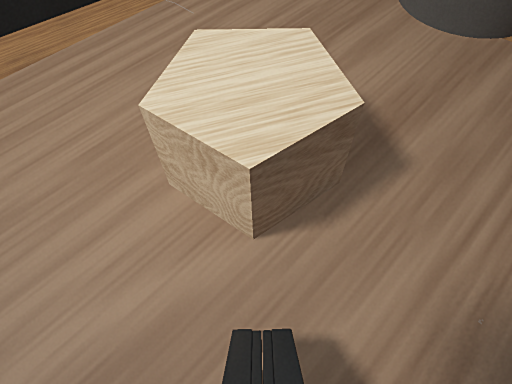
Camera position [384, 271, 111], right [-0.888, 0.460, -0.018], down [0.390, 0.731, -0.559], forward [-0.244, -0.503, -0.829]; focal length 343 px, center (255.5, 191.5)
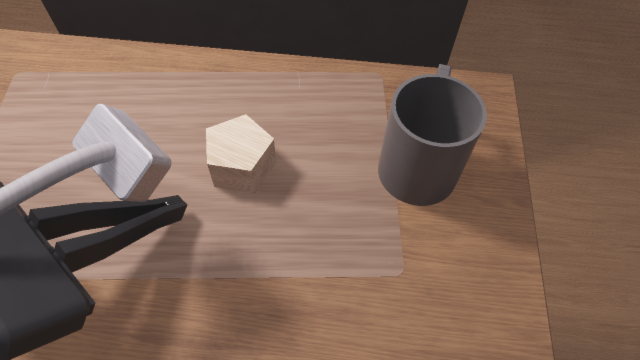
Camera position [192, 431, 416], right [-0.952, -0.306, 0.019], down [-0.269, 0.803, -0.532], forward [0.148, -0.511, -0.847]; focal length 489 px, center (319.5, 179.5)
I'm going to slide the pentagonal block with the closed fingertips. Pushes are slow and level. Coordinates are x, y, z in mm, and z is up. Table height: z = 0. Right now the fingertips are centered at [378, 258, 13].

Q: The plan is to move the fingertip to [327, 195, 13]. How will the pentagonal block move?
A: It slides, and turns counterclockwise by about 20° (seen from above).
